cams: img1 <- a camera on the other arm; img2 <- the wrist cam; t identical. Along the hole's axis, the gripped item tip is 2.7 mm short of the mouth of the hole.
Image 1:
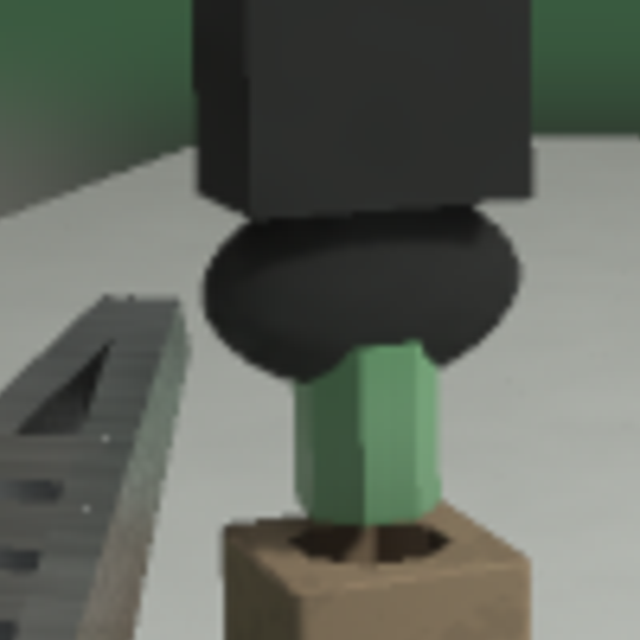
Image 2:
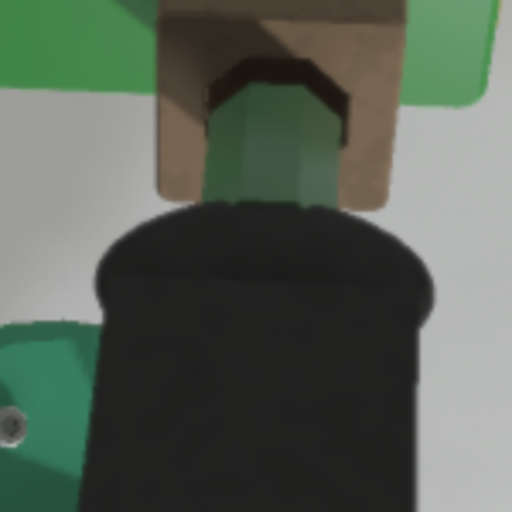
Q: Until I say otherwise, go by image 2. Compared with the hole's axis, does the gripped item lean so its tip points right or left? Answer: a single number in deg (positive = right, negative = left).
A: 0
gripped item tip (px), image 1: [368, 507]
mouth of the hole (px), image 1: [371, 541]
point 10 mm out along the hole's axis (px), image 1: [368, 422]
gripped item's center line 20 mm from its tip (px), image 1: [363, 266]
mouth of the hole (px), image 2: [275, 117]
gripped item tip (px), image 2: [274, 134]
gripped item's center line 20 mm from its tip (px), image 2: [262, 301]
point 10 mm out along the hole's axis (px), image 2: [270, 197]
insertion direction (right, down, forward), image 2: [0.09, -0.80, 0.59]
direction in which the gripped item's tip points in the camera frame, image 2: [0.09, -0.80, 0.59]
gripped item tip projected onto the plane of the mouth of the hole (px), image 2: [275, 113]
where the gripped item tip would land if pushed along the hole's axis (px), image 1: [369, 539]
